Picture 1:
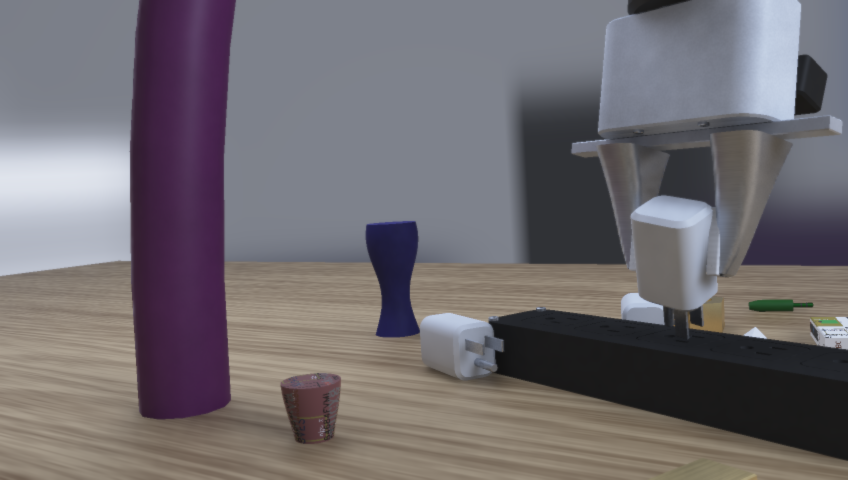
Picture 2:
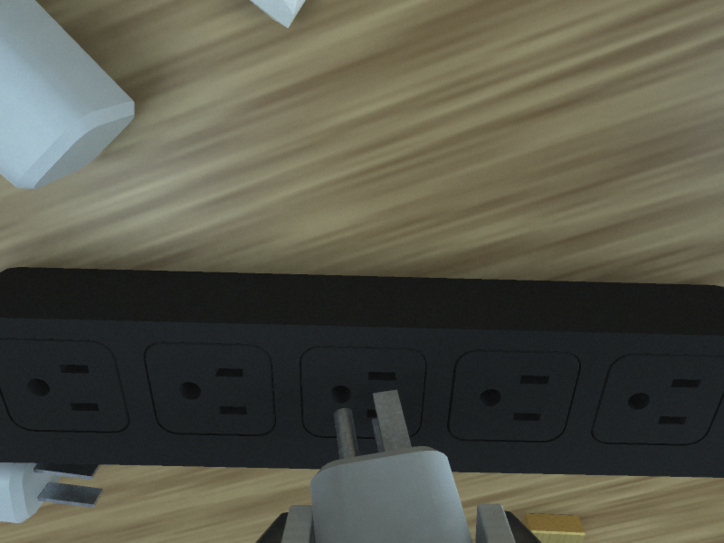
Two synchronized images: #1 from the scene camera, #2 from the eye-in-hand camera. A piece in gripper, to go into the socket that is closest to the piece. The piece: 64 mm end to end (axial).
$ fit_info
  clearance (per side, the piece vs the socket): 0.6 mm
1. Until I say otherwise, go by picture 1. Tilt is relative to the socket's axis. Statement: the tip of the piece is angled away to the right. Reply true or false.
true

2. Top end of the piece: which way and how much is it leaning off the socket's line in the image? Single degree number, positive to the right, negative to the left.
-2°

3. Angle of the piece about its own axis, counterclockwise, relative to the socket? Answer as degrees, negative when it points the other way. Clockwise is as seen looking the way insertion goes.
2

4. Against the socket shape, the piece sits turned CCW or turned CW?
CCW

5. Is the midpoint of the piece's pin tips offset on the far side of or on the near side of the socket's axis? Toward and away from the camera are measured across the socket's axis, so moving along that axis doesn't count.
near side

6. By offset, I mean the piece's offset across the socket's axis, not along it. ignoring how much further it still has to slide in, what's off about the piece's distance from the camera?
it's too close

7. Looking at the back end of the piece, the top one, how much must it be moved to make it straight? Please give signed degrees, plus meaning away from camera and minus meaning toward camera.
+21°

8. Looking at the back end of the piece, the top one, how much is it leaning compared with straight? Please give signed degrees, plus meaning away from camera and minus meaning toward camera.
-21°
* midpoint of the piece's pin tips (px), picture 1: x=680, y=328
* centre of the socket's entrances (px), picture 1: x=679, y=337
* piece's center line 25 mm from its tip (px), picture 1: x=676, y=282
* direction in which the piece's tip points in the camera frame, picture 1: [0.20, 0.90, 0.39]
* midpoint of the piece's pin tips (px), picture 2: x=364, y=408
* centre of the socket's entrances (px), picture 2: x=362, y=394
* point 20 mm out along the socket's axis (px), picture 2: x=360, y=449
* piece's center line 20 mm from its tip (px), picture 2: x=379, y=482
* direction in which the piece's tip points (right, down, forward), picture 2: [-0.18, -0.69, 0.70]
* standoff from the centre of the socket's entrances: 4.8 mm
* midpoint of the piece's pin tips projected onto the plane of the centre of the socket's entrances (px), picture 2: x=364, y=396
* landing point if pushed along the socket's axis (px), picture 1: x=680, y=338

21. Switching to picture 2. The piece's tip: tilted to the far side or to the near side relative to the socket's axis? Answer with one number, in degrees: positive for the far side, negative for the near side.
-19

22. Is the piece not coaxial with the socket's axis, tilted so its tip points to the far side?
no
